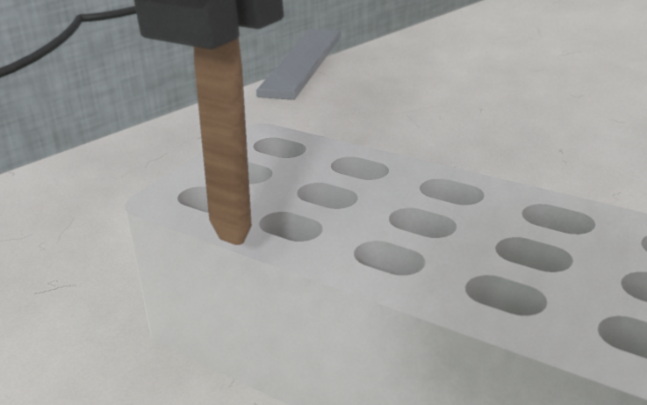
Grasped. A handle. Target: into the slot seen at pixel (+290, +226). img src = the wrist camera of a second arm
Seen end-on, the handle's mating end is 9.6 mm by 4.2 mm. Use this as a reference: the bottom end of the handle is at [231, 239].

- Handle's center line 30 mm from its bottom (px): [220, 95]
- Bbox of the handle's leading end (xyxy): [218, 233, 244, 245]
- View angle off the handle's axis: 58°
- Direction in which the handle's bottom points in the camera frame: [0.04, 0.84, 0.54]
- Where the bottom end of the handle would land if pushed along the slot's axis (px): [234, 270]
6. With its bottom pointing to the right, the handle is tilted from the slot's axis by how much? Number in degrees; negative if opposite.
-1
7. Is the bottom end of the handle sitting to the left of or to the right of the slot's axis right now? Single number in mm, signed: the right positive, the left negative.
-13
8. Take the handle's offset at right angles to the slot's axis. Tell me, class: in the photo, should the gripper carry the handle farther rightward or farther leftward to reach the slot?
It should carry it farther rightward.
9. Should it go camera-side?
No.
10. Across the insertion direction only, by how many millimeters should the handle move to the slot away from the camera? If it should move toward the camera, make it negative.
+15 mm
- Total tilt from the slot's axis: 2°
